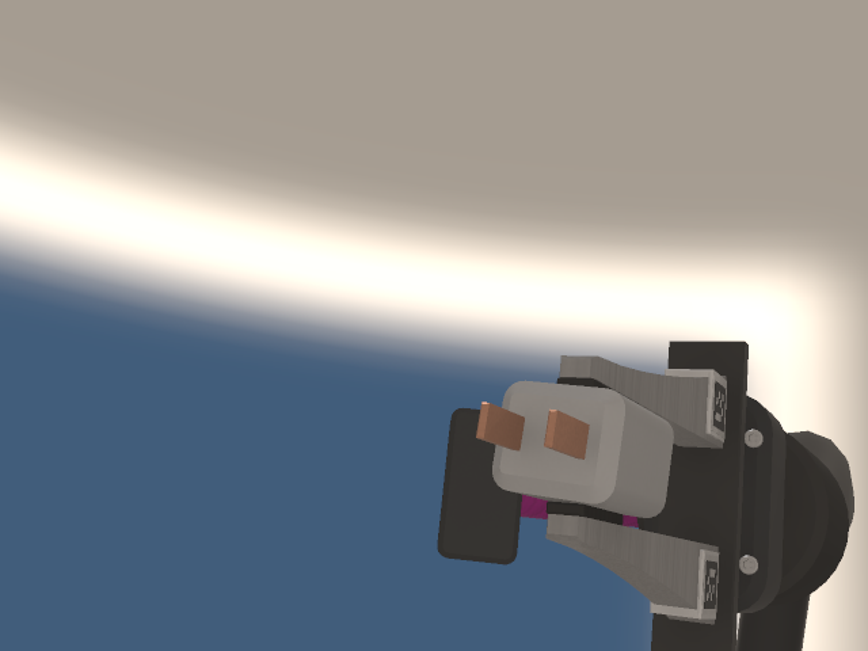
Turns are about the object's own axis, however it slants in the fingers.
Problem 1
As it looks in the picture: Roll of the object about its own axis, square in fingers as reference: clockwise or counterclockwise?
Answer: clockwise

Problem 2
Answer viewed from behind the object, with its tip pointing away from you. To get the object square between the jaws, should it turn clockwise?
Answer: yes

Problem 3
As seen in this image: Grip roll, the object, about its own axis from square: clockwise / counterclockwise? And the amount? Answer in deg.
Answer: clockwise, 4°
